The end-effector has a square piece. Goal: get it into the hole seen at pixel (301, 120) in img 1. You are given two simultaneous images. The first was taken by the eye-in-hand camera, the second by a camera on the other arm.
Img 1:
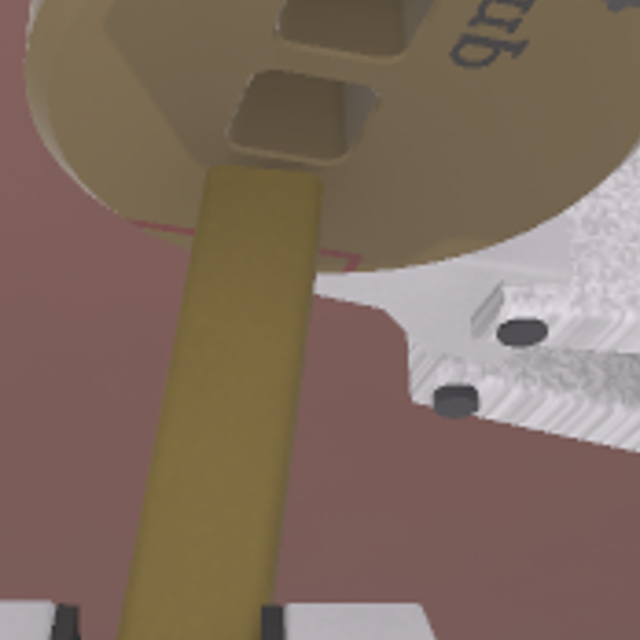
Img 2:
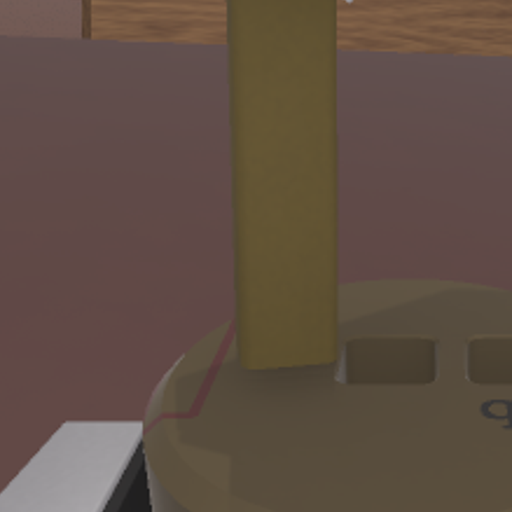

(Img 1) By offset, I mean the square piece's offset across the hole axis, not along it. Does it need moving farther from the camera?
No.

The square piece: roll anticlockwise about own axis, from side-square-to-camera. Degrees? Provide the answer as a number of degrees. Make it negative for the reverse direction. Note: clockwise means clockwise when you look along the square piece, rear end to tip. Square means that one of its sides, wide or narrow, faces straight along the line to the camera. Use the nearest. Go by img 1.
6

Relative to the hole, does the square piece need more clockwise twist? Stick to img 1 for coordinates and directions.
Yes.

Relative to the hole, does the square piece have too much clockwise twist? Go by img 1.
No.

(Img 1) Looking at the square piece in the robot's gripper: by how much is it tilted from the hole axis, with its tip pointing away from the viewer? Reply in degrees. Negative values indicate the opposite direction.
4

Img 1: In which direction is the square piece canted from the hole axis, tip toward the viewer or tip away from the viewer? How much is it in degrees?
4° away

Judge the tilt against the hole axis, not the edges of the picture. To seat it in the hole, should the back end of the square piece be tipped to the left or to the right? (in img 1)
right

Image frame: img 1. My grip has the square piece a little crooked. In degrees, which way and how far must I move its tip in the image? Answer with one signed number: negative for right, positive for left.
8°

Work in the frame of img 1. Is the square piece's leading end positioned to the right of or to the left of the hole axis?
left

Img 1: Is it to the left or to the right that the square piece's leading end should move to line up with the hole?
right
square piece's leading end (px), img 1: (264, 205)
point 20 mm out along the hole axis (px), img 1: (309, 377)
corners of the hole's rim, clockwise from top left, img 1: (257, 69), (384, 91), (341, 166), (222, 146)
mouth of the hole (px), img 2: (388, 358)
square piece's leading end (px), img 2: (286, 349)
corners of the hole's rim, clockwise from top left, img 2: (345, 335), (437, 335), (435, 382), (335, 382)
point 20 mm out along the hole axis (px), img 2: (383, 149)
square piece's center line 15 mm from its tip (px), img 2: (283, 189)
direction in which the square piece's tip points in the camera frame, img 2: [-0.02, 0.98, 0.21]
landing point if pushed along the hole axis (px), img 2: (286, 358)
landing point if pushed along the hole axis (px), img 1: (264, 195)

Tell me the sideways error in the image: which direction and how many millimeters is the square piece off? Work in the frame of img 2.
Left, 9 mm

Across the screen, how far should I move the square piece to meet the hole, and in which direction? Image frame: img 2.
9 mm to the right
